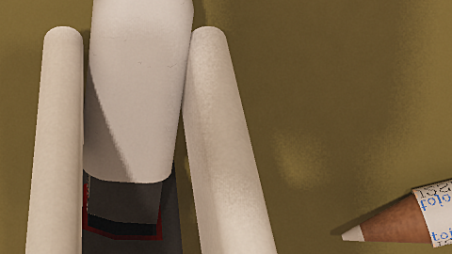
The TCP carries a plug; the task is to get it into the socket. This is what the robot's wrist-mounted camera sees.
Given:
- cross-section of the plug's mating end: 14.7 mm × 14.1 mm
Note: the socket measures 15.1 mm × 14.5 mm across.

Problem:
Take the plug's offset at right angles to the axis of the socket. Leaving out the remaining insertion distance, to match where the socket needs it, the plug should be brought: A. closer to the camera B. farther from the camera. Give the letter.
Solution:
B
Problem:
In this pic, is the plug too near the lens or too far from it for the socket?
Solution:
Too near
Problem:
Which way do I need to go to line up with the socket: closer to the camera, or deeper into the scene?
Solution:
Deeper into the scene.
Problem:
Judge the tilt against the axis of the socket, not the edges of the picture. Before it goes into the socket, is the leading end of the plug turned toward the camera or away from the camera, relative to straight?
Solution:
toward
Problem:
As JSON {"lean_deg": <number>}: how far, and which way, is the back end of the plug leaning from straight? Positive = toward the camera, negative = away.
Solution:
{"lean_deg": -13}
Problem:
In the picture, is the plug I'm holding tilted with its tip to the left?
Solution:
Yes
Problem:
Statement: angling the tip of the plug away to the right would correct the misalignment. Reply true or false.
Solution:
true
